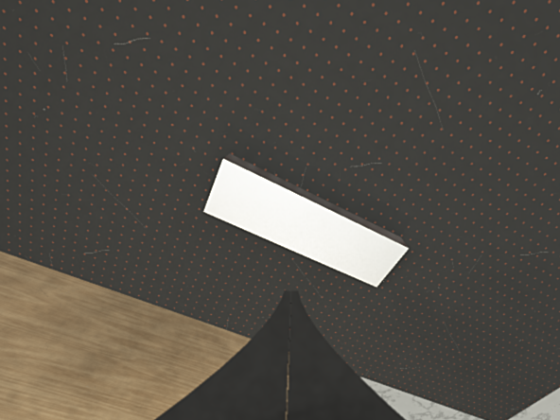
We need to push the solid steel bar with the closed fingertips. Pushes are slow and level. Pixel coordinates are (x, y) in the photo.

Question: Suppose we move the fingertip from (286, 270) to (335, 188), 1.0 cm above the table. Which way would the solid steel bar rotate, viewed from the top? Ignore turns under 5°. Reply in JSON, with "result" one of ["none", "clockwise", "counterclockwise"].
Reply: {"result": "counterclockwise"}
